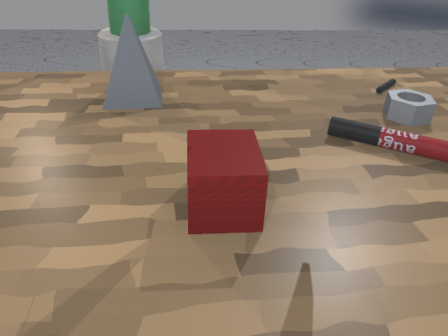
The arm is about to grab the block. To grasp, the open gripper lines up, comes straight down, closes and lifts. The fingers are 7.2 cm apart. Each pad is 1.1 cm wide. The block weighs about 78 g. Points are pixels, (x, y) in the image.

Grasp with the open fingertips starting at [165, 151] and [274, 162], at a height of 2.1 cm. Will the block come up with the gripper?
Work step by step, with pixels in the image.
Way in: clear.
The fingers overlap it by 1.8 cm from their tips.
Width at the pads: 4.3 cm
Once gripped, the pads press on it about 5° from head-on.
Weight: about 78 g
Center of mass: [223, 178], 2.3 cm horizontally from the middle of where it's gripped
The pads can hold that.
Answer: Yes.
